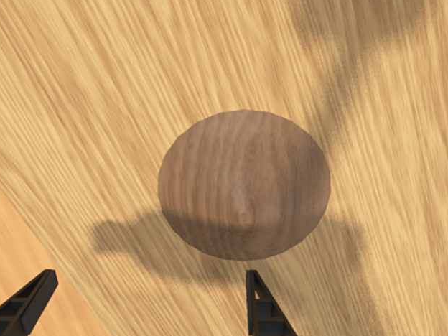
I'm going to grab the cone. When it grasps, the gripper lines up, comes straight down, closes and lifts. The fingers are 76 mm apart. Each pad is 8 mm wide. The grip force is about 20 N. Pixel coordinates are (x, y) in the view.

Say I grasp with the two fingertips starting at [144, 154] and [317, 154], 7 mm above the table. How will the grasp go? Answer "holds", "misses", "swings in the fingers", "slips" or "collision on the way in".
slips
